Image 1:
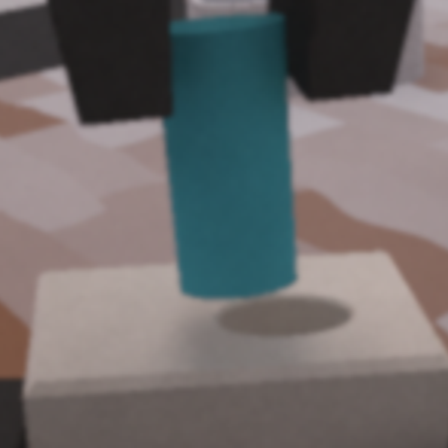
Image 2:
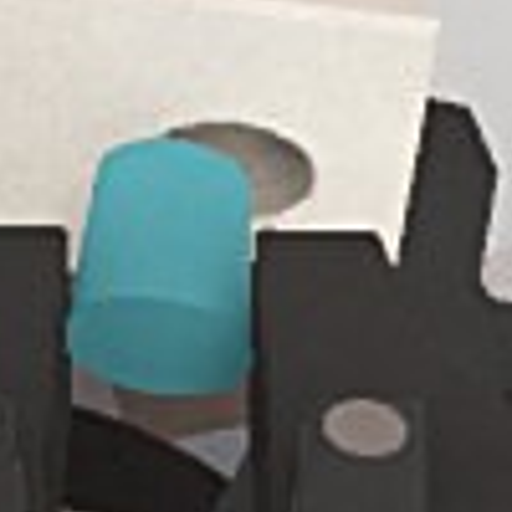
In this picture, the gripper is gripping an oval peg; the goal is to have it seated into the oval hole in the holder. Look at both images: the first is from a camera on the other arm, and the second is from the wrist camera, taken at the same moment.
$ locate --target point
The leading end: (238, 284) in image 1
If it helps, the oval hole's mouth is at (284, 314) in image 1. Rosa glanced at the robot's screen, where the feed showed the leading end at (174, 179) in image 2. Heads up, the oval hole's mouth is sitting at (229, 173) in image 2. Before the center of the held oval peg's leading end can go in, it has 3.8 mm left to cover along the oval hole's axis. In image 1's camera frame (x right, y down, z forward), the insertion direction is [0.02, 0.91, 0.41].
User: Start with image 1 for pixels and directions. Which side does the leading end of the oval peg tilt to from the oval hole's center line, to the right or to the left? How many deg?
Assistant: 4 deg right

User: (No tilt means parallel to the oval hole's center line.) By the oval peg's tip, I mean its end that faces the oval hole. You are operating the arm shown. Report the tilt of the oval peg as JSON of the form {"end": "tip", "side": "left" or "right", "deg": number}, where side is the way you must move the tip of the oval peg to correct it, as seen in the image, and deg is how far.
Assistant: {"end": "tip", "side": "left", "deg": 4}
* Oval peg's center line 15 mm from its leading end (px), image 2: (166, 258)

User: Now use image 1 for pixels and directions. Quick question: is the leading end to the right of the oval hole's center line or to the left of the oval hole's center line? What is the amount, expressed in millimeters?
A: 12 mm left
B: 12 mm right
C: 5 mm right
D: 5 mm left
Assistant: D

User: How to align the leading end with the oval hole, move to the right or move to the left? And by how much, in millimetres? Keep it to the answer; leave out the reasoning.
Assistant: 5 mm right

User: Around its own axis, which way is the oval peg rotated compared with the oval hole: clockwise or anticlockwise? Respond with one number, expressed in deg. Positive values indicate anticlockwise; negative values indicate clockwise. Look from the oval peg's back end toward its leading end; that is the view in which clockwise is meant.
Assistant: -1
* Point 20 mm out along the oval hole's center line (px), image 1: (286, 141)
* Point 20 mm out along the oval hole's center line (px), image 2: (244, 282)
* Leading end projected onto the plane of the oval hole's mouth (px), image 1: (239, 314)
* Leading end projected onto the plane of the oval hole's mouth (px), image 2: (173, 161)

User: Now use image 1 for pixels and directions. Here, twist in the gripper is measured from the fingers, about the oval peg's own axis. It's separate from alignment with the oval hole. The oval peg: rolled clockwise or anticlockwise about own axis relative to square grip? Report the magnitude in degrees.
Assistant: 8 deg clockwise
